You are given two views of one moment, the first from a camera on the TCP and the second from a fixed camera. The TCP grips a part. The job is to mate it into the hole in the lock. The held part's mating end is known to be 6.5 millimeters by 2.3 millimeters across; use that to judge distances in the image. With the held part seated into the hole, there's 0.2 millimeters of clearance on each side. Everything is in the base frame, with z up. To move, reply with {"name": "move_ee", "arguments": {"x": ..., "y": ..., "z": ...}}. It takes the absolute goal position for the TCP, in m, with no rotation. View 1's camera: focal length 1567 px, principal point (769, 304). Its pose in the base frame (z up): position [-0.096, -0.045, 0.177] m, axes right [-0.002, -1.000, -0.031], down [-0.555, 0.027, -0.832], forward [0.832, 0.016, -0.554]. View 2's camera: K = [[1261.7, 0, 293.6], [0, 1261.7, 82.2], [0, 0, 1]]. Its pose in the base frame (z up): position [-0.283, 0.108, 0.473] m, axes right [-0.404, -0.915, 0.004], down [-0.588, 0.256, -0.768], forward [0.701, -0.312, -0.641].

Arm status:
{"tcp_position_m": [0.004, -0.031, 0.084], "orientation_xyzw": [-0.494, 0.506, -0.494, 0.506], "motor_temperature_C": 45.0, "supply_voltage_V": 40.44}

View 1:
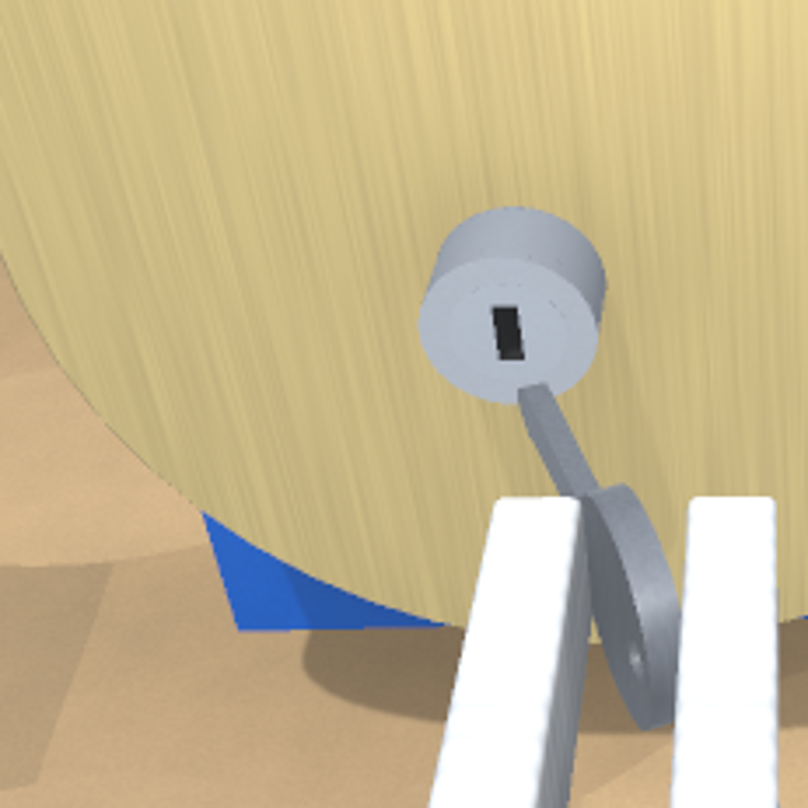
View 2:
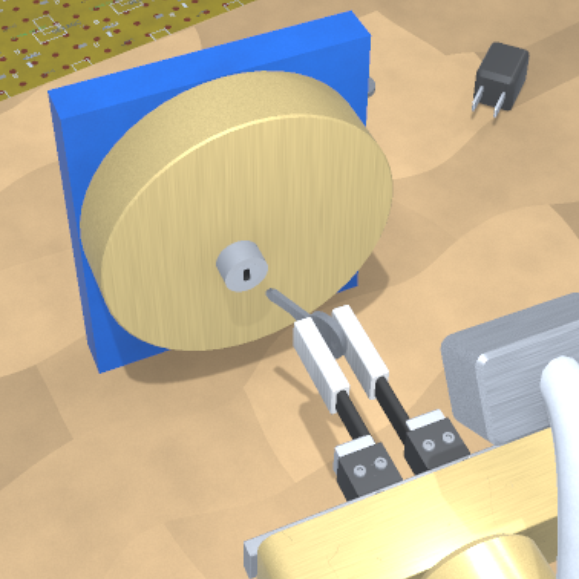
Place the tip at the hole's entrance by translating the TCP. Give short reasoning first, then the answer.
Now at [0.004, -0.031, 0.084]
Move by [0.012, 0.004, -0.001]
x: 0.004 + 0.012 = 0.016
y: -0.031 + 0.004 = -0.027
z: 0.084 - 0.001 = 0.083
Answer: {"name": "move_ee", "arguments": {"x": 0.016, "y": -0.027, "z": 0.083}}
